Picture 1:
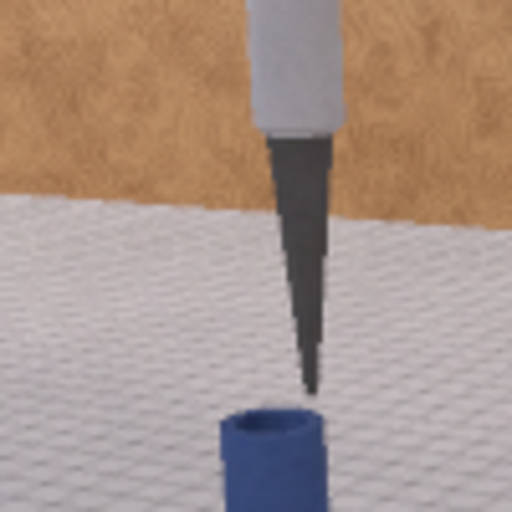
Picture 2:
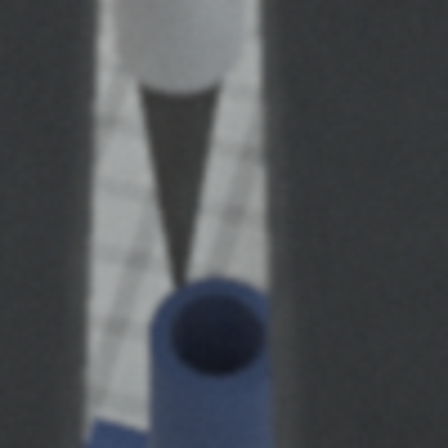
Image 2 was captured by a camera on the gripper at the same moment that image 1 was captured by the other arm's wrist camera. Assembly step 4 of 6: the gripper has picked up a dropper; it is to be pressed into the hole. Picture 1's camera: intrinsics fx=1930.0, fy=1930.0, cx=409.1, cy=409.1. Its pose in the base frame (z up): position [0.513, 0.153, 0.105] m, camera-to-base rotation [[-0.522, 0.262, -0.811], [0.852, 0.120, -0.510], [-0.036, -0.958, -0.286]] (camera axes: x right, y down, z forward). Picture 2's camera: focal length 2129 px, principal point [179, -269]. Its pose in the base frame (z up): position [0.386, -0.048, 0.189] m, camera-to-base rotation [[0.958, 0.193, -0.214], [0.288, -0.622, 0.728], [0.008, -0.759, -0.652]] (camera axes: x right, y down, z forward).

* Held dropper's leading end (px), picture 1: [311, 395]
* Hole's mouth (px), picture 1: [272, 422]
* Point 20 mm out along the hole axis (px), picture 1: [260, 226]
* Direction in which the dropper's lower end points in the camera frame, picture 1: [0.03, 0.96, 0.28]
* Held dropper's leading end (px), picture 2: [179, 281]
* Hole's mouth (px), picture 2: [217, 334]
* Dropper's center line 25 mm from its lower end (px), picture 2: [179, 66]
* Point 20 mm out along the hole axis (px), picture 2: [222, 170]
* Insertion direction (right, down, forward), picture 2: [-0.01, 0.76, 0.65]
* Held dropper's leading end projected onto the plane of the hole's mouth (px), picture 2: [178, 297]
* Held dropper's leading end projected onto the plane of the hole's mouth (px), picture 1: [312, 415]
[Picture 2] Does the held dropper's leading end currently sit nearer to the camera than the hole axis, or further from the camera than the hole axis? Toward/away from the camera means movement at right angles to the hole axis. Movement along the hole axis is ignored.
Further
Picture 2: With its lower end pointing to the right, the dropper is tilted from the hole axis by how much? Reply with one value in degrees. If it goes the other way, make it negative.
0
